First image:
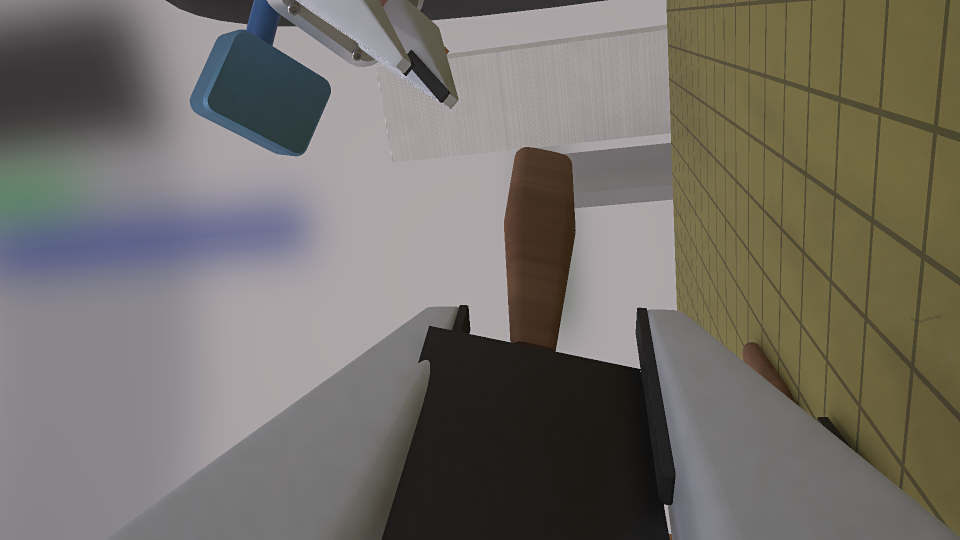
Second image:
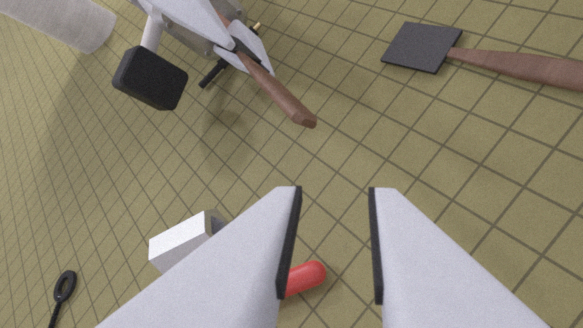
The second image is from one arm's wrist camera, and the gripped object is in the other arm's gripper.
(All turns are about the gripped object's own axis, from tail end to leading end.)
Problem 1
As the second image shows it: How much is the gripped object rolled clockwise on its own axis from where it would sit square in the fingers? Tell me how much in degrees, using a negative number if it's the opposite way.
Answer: -14
